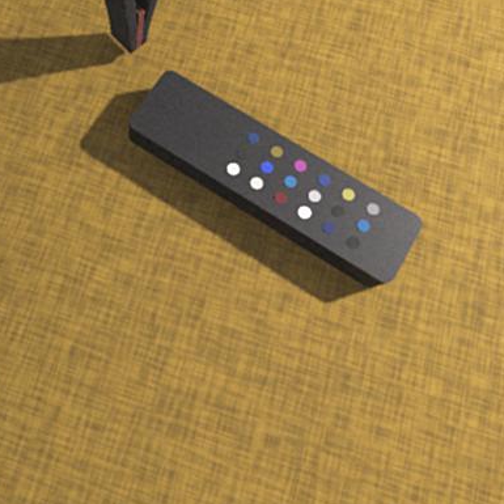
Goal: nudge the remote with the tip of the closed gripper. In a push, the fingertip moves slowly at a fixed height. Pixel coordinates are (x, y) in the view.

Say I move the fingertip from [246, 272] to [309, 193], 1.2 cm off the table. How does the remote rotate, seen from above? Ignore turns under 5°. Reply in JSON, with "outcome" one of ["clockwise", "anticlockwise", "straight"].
{"outcome": "anticlockwise"}
